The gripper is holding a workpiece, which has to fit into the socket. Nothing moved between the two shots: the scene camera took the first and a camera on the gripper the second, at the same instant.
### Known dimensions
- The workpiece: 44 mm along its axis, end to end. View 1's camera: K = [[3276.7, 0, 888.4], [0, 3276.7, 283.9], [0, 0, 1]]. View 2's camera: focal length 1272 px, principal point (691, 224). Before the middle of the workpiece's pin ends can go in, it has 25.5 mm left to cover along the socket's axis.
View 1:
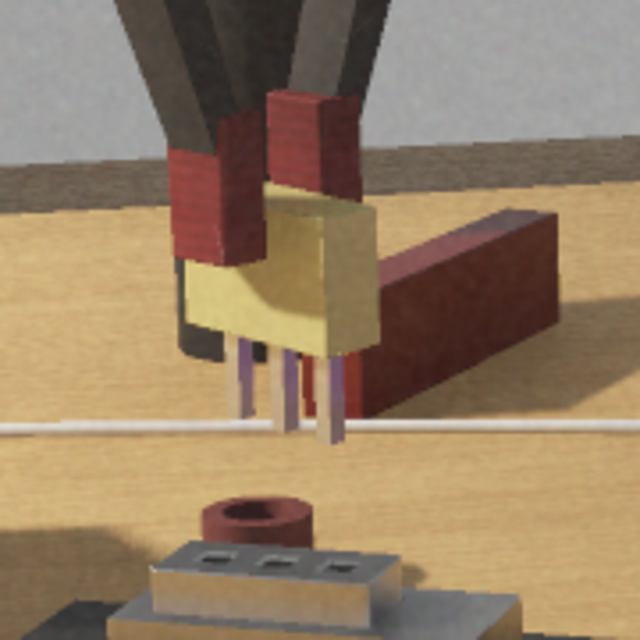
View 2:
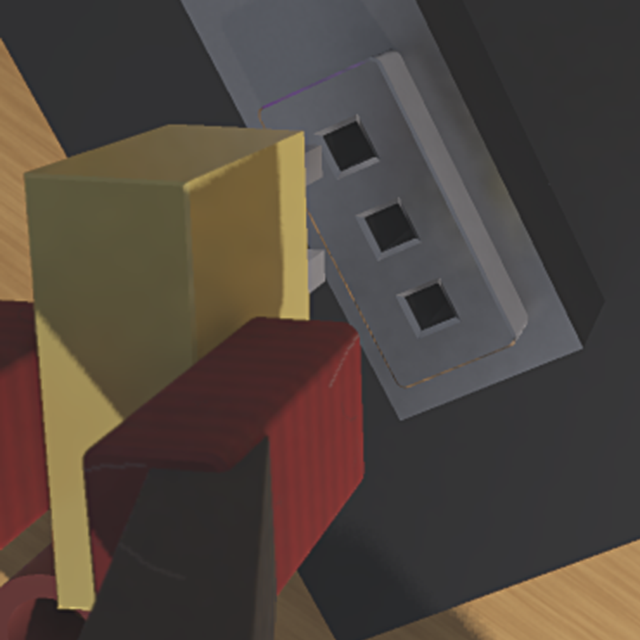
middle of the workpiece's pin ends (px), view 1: (285, 428)
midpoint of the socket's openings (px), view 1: (276, 561)
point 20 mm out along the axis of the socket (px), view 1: (272, 456)
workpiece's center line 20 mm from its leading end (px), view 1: (282, 323)
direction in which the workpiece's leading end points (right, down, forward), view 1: [-0.01, 0.97, 0.25]
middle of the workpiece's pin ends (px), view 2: (308, 264)
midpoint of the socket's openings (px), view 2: (388, 229)
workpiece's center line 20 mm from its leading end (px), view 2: (237, 317)
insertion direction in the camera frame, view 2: [0.08, -0.25, 0.96]
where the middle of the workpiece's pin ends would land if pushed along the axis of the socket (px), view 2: (380, 209)
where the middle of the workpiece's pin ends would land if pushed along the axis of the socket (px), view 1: (290, 562)
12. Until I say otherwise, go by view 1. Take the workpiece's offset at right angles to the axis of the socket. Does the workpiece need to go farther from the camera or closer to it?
Farther from the camera, by 1 mm.
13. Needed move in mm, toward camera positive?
-1 mm
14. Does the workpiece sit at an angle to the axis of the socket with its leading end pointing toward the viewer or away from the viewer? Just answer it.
away
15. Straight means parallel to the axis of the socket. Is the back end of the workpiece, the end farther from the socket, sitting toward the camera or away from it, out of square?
Toward the camera
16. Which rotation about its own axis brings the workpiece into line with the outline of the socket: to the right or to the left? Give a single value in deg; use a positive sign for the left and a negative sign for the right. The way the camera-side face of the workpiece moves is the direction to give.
-26.2
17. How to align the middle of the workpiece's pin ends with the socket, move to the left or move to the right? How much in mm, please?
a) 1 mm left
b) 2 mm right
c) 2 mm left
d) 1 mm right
c
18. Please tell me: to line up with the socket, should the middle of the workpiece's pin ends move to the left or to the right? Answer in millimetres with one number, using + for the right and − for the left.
-2
